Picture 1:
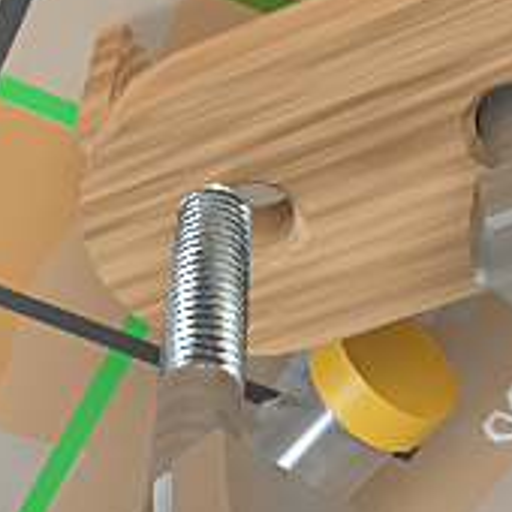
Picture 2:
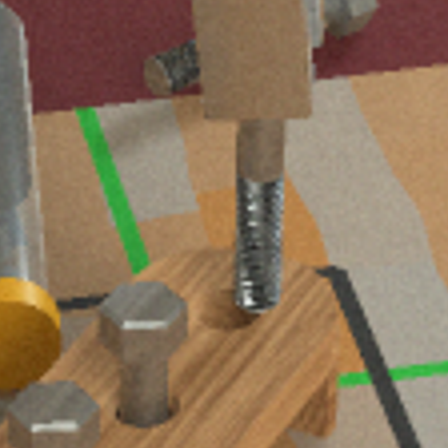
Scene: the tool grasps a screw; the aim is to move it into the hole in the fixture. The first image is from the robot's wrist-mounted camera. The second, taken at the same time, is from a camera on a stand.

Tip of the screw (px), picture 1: [215, 212]
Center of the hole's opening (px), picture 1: [254, 225]
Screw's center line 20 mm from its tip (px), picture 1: [199, 406]
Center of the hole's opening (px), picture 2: [225, 310]
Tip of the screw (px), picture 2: [257, 300]
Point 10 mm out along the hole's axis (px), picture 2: [226, 242]
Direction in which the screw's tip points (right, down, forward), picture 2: [0.03, 0.69, 0.73]
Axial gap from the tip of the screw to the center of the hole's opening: 1.6 mm
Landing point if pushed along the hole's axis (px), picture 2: [256, 310]
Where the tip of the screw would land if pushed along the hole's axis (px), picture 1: [216, 199]
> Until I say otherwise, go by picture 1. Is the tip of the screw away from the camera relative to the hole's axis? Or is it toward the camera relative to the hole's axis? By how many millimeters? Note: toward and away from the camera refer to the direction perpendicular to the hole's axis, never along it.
Toward, 2.3 mm
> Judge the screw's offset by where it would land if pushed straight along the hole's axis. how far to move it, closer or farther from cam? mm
farther, 2.3 mm
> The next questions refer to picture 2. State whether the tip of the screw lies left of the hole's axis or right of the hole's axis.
Right
